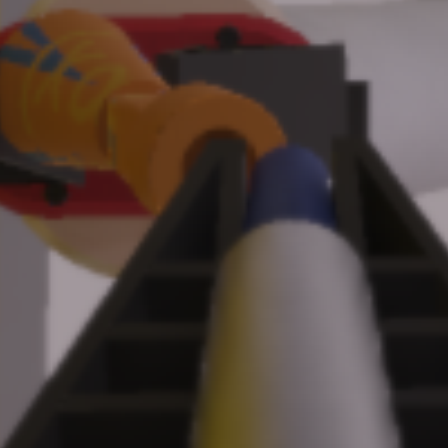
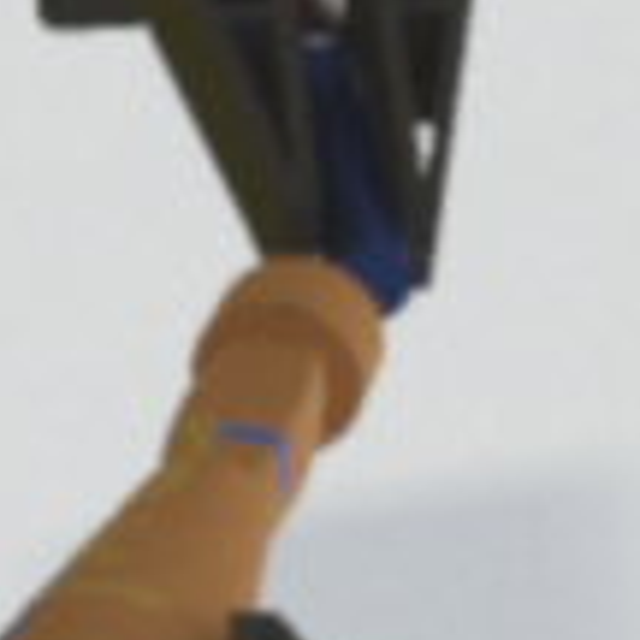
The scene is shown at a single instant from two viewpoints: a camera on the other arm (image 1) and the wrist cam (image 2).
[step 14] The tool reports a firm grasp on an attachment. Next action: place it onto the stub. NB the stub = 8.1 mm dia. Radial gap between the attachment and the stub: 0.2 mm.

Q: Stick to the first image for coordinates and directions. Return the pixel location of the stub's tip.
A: [289, 184]
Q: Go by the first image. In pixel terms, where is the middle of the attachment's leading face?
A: [219, 167]
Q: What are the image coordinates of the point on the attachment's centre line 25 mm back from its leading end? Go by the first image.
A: [151, 132]
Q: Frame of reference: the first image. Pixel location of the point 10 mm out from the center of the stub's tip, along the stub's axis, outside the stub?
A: [289, 166]
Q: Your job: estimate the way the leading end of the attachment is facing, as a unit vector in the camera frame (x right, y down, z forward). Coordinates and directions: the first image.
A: [0.34, 0.13, -0.93]
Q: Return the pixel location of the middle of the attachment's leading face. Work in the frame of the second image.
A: [300, 333]
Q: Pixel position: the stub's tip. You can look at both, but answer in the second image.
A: [370, 286]
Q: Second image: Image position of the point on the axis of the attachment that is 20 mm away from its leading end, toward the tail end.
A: [239, 449]
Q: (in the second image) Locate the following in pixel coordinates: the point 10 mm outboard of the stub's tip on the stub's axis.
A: [385, 340]
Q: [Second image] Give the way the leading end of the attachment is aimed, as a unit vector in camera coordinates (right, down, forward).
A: [0.34, -0.55, 0.76]
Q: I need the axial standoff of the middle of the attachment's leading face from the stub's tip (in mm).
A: 7
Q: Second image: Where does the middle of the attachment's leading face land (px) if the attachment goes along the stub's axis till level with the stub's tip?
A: [292, 296]
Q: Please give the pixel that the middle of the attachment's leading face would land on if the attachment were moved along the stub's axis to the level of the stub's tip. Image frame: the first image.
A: [217, 180]
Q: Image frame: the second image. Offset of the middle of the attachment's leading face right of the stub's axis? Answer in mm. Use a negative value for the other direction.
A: -7
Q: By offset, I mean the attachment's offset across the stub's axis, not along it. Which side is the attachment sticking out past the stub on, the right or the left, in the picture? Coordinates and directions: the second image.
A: left
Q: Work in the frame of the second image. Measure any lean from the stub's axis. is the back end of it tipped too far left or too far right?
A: left
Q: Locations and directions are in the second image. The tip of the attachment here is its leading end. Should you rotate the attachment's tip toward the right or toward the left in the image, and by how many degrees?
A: Toward the left, 20°
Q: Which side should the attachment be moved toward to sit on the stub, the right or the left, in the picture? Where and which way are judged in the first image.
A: right
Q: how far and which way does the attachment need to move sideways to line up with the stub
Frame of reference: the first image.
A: 7 mm right
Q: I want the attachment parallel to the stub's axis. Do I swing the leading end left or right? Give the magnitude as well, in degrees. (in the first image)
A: 20 deg left
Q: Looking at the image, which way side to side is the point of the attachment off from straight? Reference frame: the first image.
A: Right
